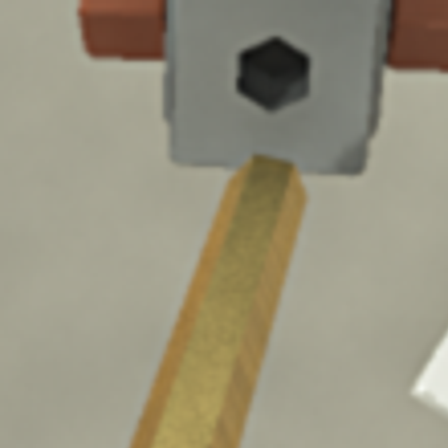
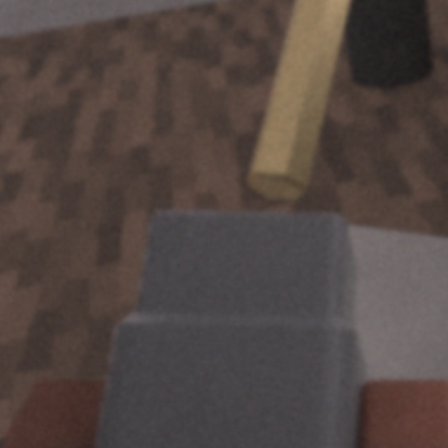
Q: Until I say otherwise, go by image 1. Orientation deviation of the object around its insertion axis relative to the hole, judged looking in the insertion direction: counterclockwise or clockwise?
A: counterclockwise

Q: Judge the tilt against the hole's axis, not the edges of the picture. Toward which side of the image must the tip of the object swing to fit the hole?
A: Left

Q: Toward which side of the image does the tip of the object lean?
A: Right

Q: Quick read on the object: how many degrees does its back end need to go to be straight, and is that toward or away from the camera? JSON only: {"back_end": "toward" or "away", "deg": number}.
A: {"back_end": "toward", "deg": 6}

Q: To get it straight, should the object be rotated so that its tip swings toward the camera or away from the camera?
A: Away from the camera

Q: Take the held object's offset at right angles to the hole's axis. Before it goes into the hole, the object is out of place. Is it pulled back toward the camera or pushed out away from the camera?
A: Pushed out

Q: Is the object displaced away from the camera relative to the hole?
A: Yes

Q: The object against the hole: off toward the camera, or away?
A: away
